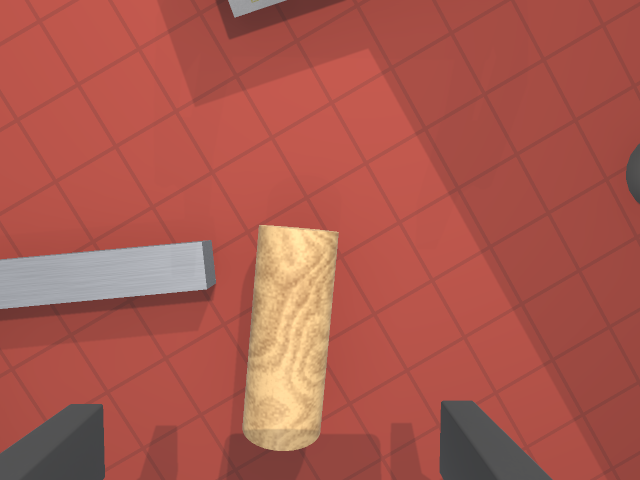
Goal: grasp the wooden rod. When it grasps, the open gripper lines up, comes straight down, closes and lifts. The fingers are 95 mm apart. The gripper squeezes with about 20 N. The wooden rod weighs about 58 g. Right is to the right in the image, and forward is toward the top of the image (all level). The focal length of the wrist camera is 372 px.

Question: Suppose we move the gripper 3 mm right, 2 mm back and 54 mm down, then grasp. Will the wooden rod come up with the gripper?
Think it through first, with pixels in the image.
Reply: Open fingertips: [181, 370] and [403, 368]
Their height above the table: 32 mm
Way in: clear.
The fingers overlap it by 4 mm from their tips.
They meet a corner or a slope.
That's too steep for friction to hold.
Answer: No.

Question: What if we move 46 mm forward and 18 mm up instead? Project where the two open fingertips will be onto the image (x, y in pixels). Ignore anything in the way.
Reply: [54, 289] and [470, 288]

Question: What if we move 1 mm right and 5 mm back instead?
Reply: [108, 460] and [443, 456]
